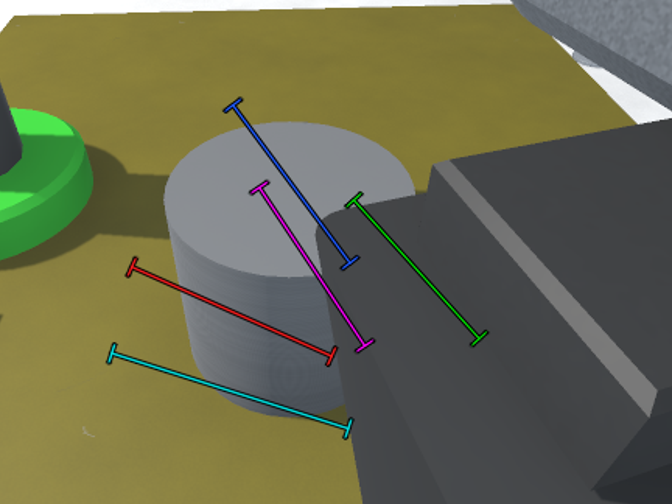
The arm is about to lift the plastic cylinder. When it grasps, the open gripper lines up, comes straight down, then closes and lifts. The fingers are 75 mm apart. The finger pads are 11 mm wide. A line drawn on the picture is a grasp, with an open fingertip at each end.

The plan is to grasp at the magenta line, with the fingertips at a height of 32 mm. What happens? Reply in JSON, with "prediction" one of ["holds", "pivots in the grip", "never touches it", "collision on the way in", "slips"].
{"prediction": "holds"}
